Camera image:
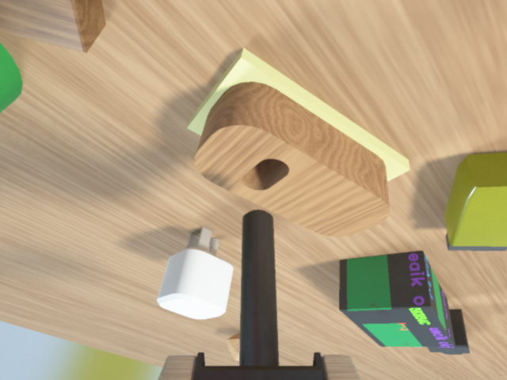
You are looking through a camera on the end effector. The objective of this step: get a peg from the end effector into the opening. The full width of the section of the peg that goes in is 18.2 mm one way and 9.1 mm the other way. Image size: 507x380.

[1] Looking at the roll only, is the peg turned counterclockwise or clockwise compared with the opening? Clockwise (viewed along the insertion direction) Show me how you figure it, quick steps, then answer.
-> Across its tip, its midline runs from (246,223) to (269,223)
Matched to the opening, that would run from (248,220) to (267,226)
So it's rolled about 34° counterclockwise
Answer: Counterclockwise

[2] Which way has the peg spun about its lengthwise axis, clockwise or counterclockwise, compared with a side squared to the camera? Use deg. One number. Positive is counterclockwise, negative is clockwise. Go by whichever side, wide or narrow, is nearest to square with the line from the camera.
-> -1

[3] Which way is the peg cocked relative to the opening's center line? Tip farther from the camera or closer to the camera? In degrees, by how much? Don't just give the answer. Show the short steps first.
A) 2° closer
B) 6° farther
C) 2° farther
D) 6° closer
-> Tip at (257,223)
30 mm back along its center line: (258,325)
If it were straight, that would be at (242,324)
The difference has a component of 0.8 px closer to the camera
At about 1.01 px/mm, that's 0.8 / 1.01 = 0.8 mm
Its rear end leans asin(0.8 / 30) = 2° that way, so its tip points farther from the camera
Answer: C

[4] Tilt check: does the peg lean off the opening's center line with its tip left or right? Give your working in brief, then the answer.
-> Tip at (257,223)
30 mm back along its center line: (258,325)
If it were straight, that would be at (242,324)
The difference has a component of 16.2 px right
At about 3.91 px/mm, that's 16.2 / 3.91 = 4.1 mm
Its rear end leans asin(4.1 / 30) = 8° that way, so its tip points left
Answer: Left

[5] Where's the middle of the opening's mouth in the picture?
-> (264,175)

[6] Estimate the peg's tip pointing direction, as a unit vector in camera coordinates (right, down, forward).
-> [0.00, -0.81, 0.59]

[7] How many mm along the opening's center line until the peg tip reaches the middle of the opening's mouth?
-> 17.7 mm

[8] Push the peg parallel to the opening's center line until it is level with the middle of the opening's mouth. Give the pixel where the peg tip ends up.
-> (264,177)
